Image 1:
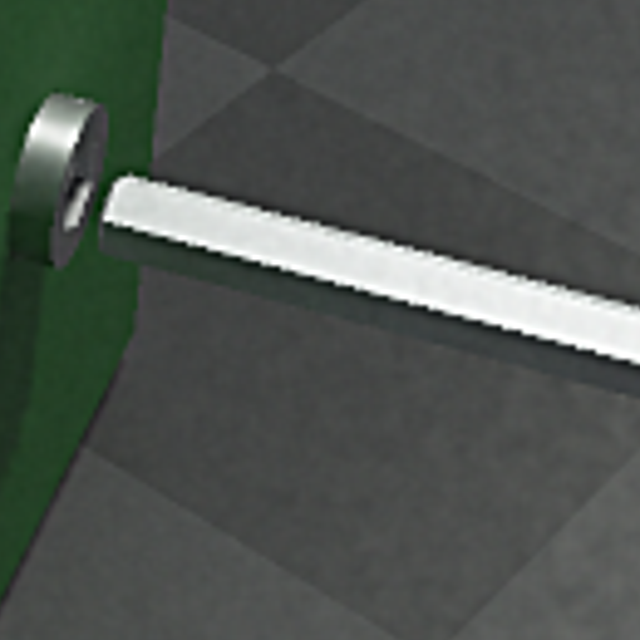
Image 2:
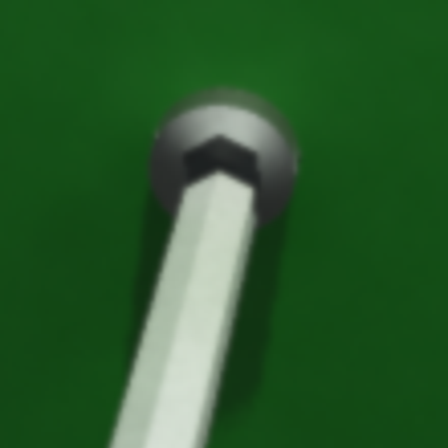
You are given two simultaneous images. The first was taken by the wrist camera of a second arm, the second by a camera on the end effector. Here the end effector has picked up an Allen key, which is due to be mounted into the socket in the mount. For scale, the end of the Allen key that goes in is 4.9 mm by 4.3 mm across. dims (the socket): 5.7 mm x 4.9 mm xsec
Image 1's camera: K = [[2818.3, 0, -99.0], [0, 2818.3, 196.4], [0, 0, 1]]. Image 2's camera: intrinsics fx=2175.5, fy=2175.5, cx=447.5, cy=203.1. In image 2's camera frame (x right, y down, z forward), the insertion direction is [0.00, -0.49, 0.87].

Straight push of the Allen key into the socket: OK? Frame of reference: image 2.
Not yet. Shift the Allen key 1 mm towards the camera. Then push it straight in.
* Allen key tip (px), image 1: (110, 213)
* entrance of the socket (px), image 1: (80, 186)
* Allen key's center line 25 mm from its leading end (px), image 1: (547, 329)
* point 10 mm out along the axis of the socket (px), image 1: (250, 232)
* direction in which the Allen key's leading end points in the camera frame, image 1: [-0.92, -0.25, 0.31]
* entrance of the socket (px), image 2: (222, 171)
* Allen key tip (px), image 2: (220, 204)
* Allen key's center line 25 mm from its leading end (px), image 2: (166, 418)
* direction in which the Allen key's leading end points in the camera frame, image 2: [0.03, -0.47, 0.88]
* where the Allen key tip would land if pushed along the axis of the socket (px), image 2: (223, 189)
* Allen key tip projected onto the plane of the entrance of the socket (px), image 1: (78, 204)
